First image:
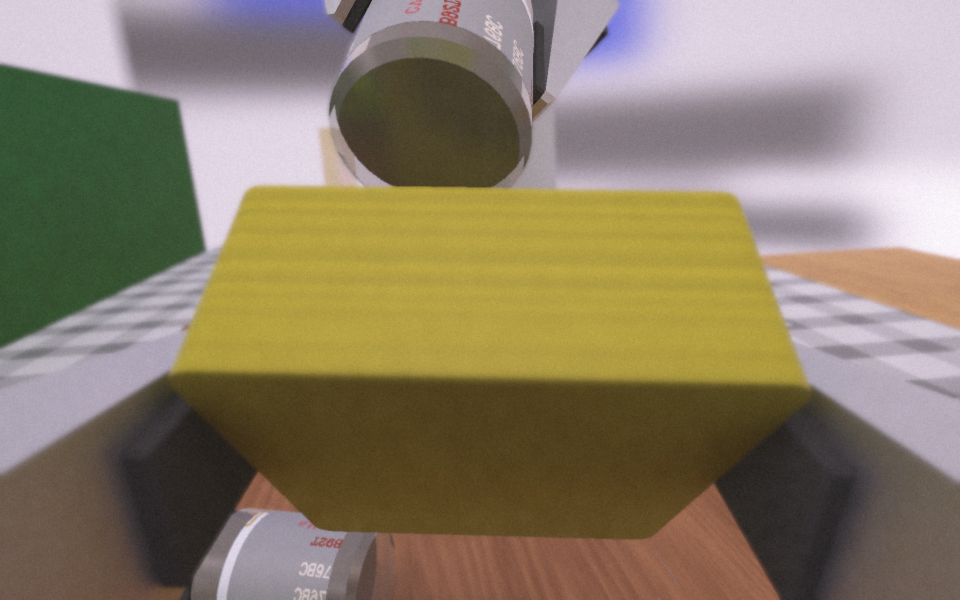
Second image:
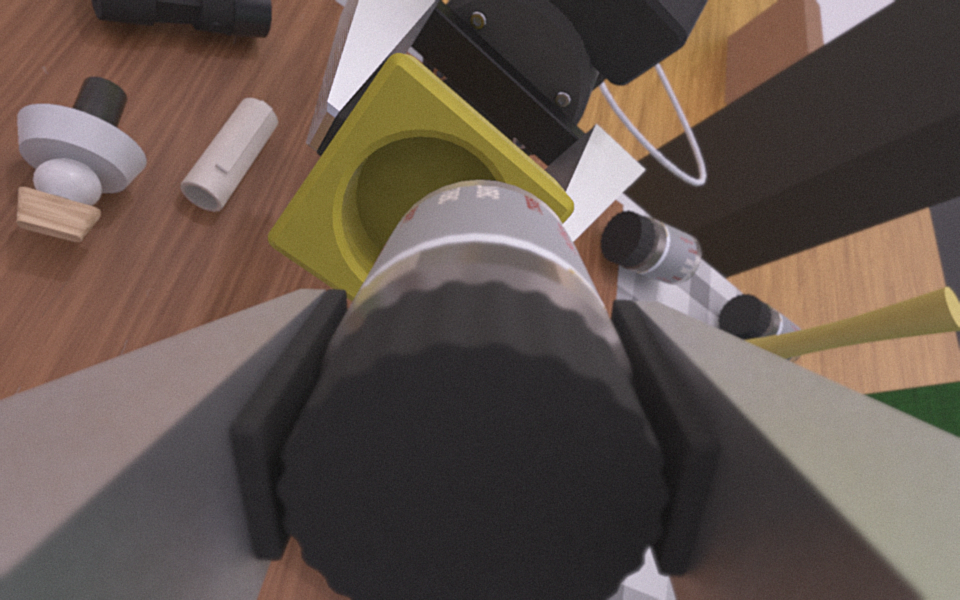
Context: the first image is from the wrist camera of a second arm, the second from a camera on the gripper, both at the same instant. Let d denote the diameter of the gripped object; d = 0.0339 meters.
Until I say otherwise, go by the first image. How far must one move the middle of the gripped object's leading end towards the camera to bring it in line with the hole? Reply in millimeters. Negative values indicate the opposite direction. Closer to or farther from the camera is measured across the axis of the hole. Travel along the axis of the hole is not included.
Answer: -5.7
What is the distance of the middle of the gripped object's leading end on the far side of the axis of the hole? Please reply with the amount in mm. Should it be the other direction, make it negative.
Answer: -5.7
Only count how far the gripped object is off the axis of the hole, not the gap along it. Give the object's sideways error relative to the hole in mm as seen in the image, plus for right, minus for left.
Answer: -10.2 mm
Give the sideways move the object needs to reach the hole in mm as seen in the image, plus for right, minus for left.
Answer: +10.2 mm
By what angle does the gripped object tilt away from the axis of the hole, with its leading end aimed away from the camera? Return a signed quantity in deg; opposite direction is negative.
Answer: -2
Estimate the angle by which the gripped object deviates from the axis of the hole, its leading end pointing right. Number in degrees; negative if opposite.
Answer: -3
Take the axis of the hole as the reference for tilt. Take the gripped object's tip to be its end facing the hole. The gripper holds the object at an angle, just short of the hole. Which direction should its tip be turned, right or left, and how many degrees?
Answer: Right, 3 degrees
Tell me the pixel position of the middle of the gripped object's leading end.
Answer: [428, 146]
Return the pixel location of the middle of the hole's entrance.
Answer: [484, 313]
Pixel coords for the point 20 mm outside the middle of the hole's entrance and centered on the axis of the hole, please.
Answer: [486, 214]
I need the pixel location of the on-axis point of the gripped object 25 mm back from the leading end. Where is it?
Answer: [445, 68]
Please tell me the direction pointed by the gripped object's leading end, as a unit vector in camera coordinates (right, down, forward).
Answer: [-0.07, 0.79, -0.61]
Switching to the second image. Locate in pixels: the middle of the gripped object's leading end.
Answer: [480, 272]
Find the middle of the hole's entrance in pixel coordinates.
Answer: [424, 224]
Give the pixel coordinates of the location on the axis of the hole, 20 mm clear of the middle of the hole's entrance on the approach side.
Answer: [418, 252]
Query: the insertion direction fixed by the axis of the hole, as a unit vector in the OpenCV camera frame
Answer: [-0.03, -0.41, 0.91]
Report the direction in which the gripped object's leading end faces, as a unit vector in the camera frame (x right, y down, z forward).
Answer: [0.02, -0.41, 0.91]
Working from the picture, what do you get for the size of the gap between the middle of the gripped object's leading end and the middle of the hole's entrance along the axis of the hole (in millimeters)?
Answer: 28.8
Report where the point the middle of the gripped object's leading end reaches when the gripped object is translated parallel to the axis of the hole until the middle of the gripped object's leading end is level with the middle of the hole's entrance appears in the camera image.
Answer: [475, 228]
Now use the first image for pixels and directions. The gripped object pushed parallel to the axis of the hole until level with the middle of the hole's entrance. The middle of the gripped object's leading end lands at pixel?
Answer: [411, 283]
